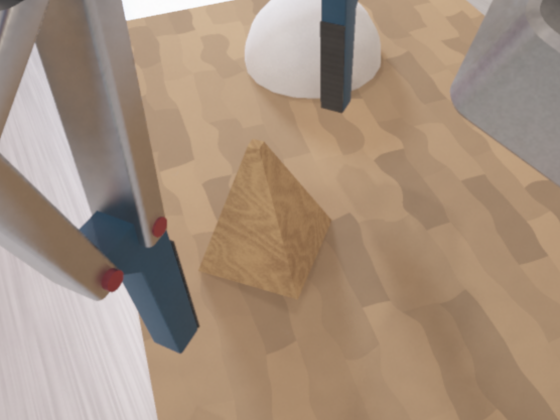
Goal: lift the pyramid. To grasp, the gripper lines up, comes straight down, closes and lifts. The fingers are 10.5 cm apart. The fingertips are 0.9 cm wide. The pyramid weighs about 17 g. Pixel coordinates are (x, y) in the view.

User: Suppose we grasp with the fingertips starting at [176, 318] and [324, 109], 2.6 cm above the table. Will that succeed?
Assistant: Yes.
